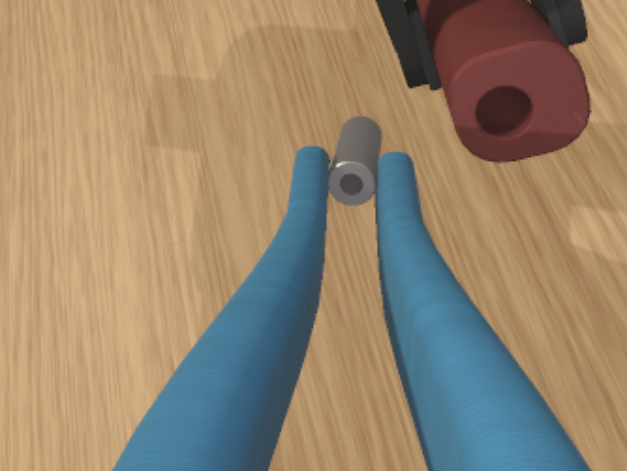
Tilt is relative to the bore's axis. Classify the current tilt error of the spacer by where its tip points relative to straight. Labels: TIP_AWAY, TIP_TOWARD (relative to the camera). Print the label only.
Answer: TIP_AWAY
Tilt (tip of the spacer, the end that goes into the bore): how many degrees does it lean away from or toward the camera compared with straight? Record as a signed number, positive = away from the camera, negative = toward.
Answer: 6°
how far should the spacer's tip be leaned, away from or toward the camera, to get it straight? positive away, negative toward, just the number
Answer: -6°
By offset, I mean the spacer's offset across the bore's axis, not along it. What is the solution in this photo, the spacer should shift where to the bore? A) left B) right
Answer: B
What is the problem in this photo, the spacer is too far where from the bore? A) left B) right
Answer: A
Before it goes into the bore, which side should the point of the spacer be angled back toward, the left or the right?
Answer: It should be angled back toward the left.
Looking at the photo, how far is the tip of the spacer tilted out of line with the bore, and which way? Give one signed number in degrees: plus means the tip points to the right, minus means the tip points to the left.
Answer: 4°
